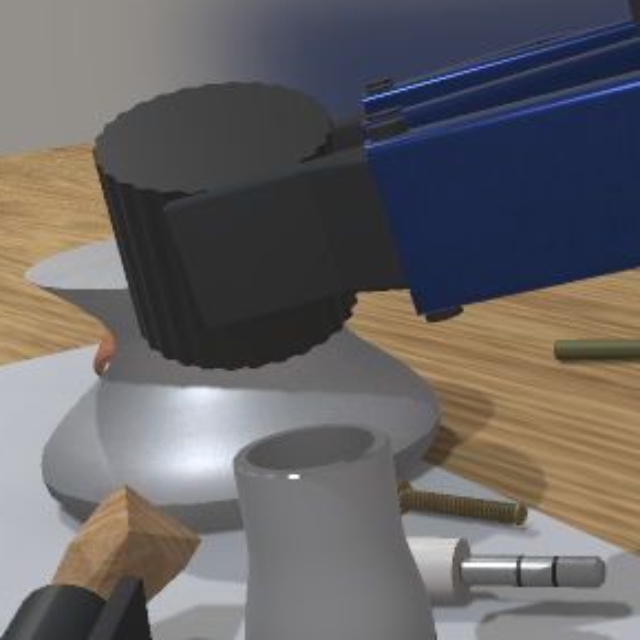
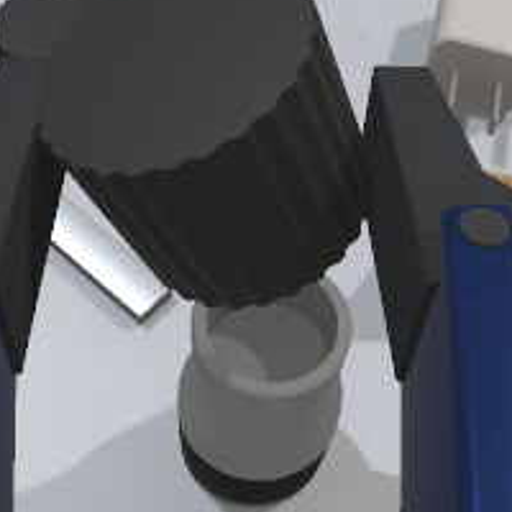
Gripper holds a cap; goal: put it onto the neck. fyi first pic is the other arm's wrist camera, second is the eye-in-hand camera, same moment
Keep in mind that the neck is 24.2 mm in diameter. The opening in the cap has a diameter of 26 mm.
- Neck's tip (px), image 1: [311, 447]
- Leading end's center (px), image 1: [249, 306]
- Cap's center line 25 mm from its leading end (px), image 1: [217, 150]
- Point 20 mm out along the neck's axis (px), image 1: [291, 321]
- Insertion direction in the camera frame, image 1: [0.10, 0.94, 0.32]
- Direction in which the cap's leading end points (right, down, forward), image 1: [0.04, 0.77, 0.64]
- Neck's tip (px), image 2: [272, 321]
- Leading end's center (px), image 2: [252, 198]
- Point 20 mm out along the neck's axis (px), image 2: [283, 250]
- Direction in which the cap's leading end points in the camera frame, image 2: [0.33, 0.63, 0.70]
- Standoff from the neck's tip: 23.9 mm
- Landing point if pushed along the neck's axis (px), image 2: [244, 290]
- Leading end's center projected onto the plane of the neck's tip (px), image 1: [275, 460]
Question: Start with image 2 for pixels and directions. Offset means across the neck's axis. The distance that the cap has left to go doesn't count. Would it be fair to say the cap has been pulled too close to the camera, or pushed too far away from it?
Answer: pushed
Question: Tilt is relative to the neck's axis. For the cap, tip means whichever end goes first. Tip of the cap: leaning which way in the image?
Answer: Right
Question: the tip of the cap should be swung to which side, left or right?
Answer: left
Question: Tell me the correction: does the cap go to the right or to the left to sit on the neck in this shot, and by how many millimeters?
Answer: To the right, 4.7 millimeters
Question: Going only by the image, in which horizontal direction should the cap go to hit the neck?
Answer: Rightward
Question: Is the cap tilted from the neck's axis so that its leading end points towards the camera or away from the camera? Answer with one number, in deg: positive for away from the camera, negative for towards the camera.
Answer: 3.2
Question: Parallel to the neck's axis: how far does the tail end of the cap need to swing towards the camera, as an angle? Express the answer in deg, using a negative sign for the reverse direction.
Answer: -3.2
